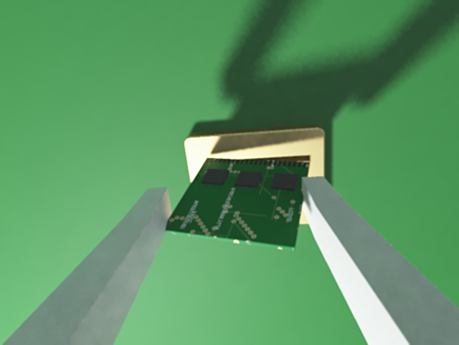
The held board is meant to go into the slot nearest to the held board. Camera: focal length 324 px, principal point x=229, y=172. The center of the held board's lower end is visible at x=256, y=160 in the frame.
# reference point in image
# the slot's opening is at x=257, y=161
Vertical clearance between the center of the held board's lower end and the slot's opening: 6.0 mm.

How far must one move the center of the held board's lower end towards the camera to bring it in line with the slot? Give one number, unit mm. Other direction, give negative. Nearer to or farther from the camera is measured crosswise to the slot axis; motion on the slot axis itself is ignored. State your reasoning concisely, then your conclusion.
Leading end at x=256, y=160, slot at x=257, y=161
Gap along the axis ≈ 6.0 mm
Pushed straight in, it lands at x=256, y=156
Its miss has a component of 4.9 px closer to the camera
Scale that way ≈ 2.12 px/mm
Offset = 4.9 / 2.12 = 2.3 mm
=> -2.3

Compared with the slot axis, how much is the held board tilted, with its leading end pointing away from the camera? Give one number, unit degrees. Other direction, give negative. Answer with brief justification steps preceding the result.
If it were straight, the held board would be seen about 20° from end-on
It's seen about 37° from end-on
Its rear end leans 37 - 20 = 17° farther from the camera, so its leading end points closer to the camera
=> -17

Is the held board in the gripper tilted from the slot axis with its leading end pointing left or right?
right
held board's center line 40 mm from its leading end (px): x=228, y=228
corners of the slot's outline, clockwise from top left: x=206, y=161, x=310, y=155, x=310, y=161, x=207, y=166
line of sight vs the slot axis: 20°
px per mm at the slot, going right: 2.2
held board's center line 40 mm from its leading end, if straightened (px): x=248, y=204
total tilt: 18°
